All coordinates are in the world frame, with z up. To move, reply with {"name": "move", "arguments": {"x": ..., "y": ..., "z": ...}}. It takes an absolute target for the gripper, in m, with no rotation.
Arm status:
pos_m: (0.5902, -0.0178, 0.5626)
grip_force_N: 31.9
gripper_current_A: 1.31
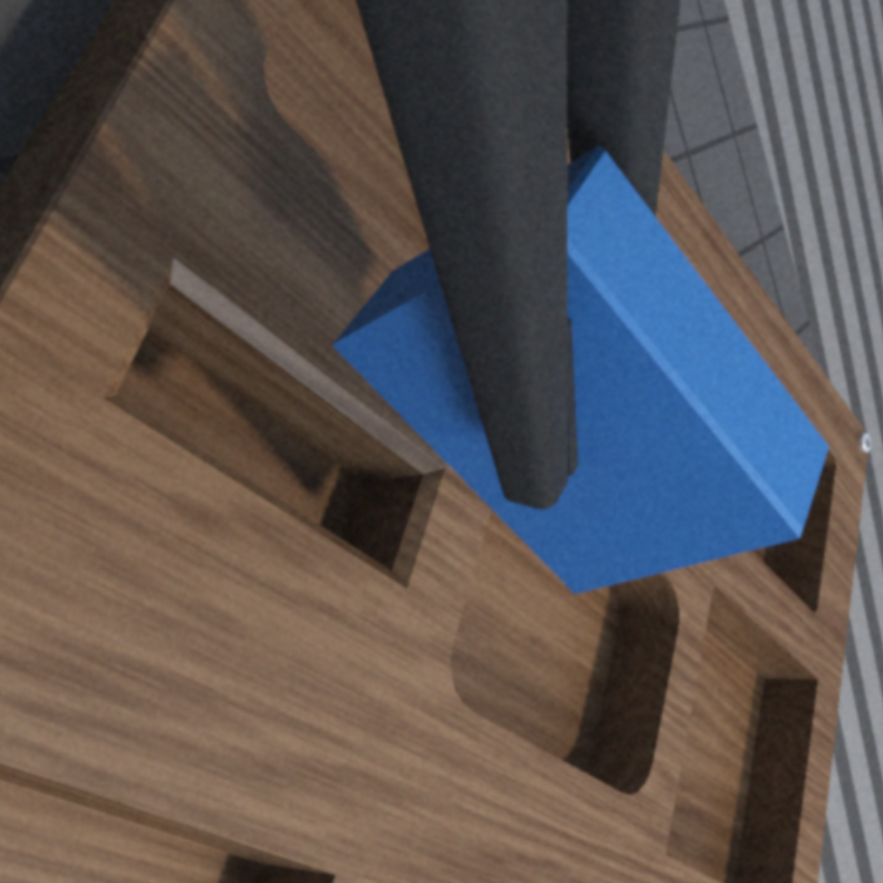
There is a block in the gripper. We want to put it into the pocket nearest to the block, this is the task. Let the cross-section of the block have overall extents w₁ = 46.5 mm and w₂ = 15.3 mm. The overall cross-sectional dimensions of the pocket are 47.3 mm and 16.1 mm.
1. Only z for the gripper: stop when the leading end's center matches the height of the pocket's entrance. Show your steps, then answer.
Now at (0.5902, -0.0178, 0.5626)
Move by (0.0000, 0.0000, -0.0196)
x: 0.5902 + 0.0000 = 0.5902
y: -0.0178 + 0.0000 = -0.0178
z: 0.5626 - 0.0196 = 0.5430
So: {"name": "move", "arguments": {"x": 0.5902, "y": -0.0178, "z": 0.5430}}
